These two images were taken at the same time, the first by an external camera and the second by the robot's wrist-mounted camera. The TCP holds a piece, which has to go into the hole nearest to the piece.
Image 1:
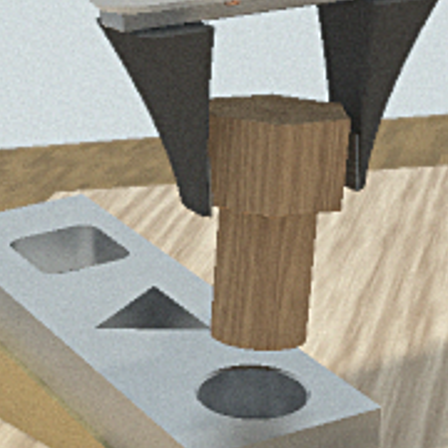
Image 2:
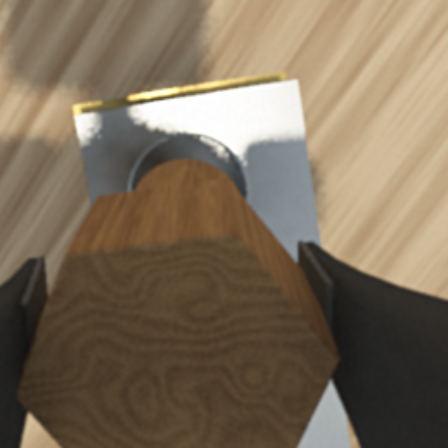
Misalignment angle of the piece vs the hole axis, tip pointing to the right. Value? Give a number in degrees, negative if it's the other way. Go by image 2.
6

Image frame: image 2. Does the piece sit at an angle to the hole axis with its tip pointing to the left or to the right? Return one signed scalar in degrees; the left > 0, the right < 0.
-6

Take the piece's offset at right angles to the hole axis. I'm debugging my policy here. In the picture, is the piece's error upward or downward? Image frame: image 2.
Downward

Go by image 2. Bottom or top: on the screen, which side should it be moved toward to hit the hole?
top

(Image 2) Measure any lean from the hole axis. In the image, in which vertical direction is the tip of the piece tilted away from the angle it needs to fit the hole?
Up

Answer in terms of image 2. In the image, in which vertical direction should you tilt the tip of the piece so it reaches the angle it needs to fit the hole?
Down

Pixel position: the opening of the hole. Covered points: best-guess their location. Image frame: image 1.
x=252, y=391

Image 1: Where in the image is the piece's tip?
x=258, y=335

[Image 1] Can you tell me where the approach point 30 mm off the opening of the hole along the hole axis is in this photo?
x=254, y=309

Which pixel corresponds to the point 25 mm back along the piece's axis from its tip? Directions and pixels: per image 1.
x=264, y=261

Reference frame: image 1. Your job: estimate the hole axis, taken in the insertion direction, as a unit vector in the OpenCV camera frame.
[0.05, 0.89, 0.45]

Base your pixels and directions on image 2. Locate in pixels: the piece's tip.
x=186, y=214

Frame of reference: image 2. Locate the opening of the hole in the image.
x=189, y=194

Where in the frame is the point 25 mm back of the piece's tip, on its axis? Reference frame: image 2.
x=183, y=250

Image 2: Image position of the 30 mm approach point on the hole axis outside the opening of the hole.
x=199, y=215

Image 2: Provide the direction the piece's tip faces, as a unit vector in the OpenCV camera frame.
[0.07, -0.18, 0.98]

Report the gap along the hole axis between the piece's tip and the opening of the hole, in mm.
19.1 mm

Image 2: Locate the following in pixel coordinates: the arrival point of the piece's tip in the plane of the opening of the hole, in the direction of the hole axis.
x=181, y=200

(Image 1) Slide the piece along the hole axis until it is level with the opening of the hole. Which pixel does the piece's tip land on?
x=256, y=387
